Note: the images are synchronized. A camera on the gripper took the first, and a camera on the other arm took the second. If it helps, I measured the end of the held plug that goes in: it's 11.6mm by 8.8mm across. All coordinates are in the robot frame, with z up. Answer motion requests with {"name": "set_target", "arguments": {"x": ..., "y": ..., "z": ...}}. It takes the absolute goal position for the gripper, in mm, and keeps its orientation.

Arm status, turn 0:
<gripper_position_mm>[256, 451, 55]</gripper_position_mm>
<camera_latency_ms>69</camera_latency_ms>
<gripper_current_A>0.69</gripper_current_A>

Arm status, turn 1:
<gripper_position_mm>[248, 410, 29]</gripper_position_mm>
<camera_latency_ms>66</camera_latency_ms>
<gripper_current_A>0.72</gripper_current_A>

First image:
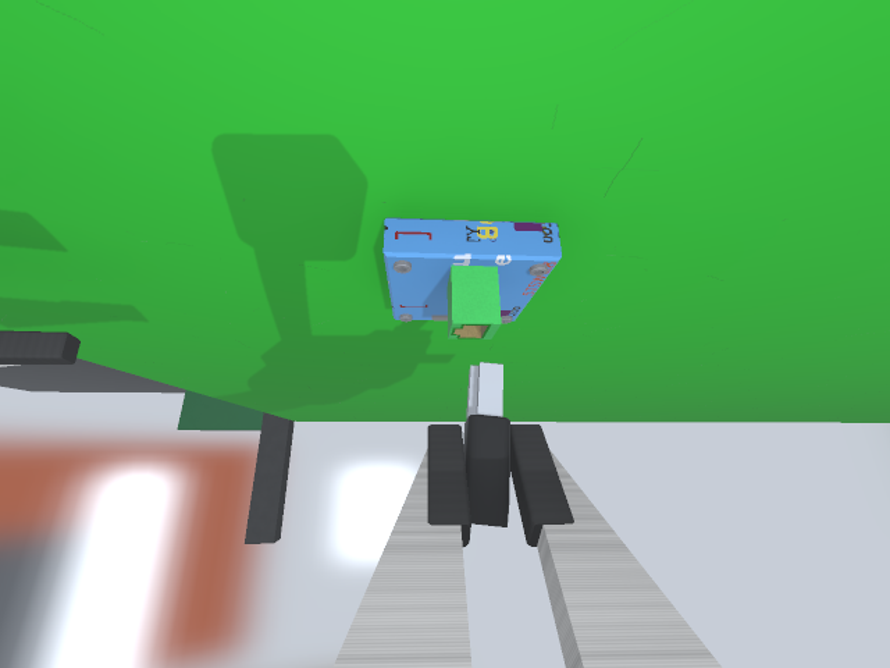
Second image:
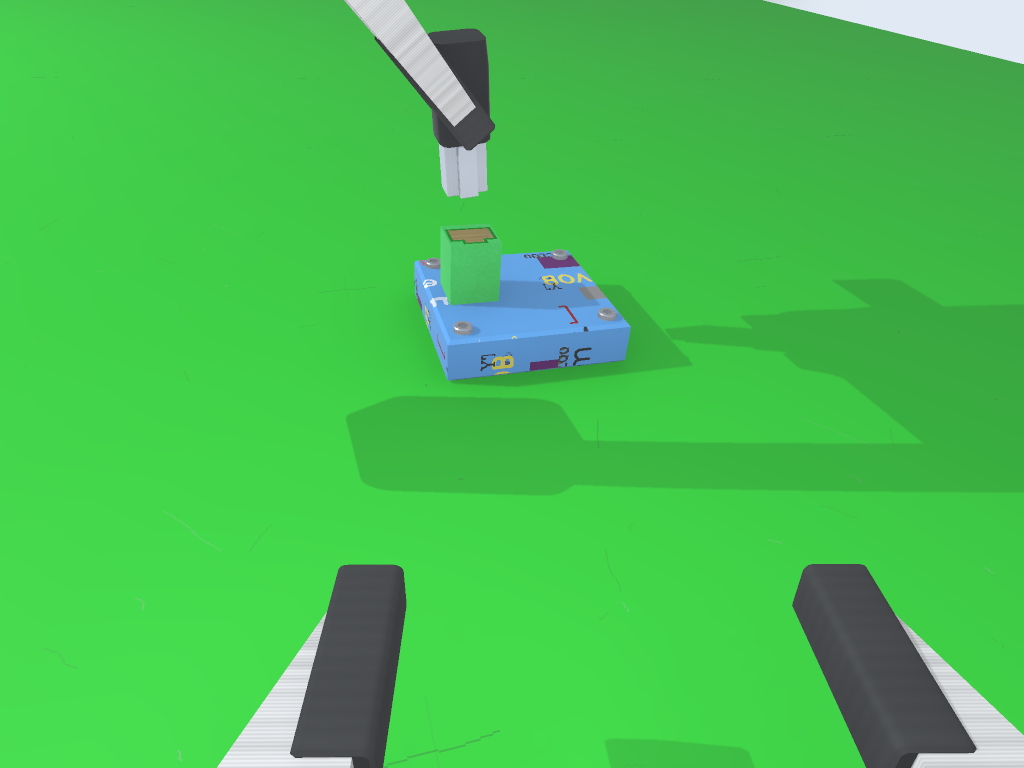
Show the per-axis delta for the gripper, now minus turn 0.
[-8, -41, -26]
